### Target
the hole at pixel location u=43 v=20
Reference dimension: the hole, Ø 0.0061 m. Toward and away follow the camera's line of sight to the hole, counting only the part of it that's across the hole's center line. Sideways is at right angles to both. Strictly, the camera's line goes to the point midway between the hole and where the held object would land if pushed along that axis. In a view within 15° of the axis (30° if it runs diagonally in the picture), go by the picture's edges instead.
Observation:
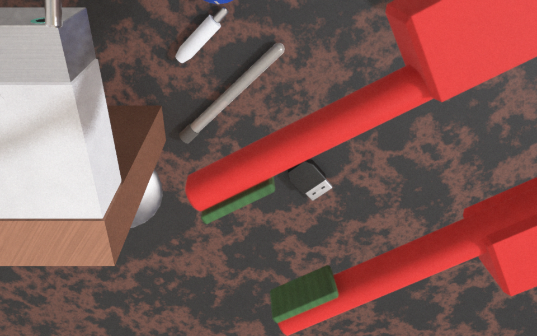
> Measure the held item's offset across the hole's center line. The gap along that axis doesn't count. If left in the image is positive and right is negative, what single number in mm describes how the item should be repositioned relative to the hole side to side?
+2.8 mm
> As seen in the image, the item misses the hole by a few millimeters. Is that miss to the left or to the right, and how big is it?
To the right, 2.8 mm
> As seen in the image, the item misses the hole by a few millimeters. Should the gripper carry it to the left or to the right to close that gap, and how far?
To the left, 2.8 mm
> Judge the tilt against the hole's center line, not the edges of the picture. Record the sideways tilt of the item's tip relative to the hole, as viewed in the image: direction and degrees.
Left, 11.6°
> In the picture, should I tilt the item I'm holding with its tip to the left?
No
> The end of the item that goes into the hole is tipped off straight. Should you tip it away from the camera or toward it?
away
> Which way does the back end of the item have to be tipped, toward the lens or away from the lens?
Toward the lens
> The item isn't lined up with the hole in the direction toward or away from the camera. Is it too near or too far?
Too near
